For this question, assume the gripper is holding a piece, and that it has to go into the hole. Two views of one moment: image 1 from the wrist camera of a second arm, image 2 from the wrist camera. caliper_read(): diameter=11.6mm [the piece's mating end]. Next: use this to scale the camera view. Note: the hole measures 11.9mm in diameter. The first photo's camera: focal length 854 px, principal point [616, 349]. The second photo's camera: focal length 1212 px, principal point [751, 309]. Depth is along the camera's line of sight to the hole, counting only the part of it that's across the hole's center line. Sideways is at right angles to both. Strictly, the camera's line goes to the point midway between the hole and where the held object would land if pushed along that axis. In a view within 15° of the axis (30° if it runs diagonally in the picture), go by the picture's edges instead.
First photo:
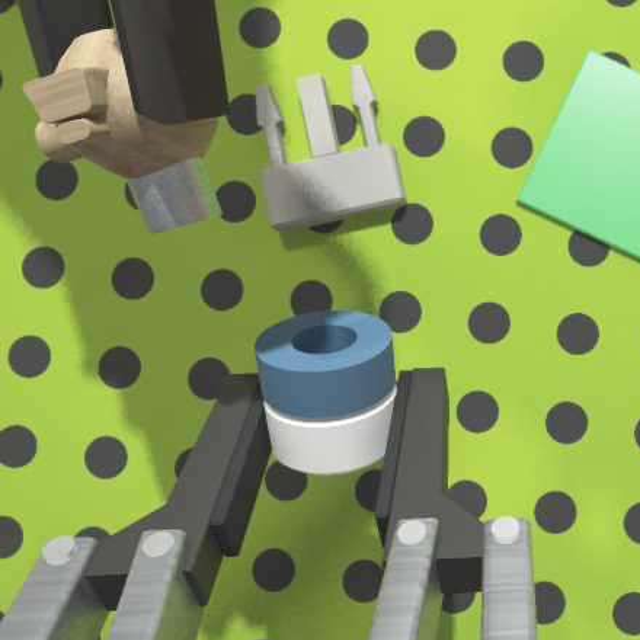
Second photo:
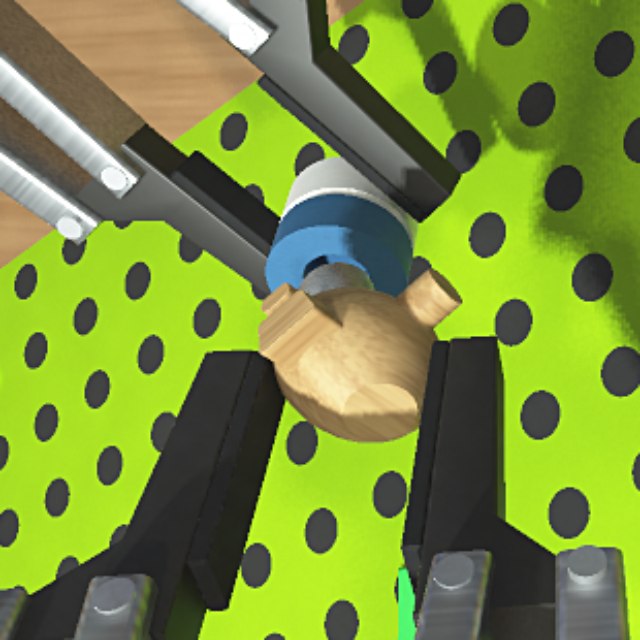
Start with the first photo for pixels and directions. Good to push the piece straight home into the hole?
Not yet. Swing the piece's back end 11 degrees to the right and 18 degrees nearer to the camera, pivoting on its tip. Move the piece 19.1 mm to the right and 2.2 mm further from the camera. Then slide it straight in.
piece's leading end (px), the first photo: [186, 224]
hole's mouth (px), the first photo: [324, 339]
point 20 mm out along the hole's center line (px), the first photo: [311, 239]
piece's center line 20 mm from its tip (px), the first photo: [137, 101]
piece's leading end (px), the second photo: [334, 291]
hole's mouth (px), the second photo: [337, 280]
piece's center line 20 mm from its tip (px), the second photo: [364, 368]
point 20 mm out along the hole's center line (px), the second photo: [317, 354]
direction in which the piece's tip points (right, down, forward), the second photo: [-0.45, -0.57, 0.69]
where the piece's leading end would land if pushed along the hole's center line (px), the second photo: [358, 198]
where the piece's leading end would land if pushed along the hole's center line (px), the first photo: [214, 360]
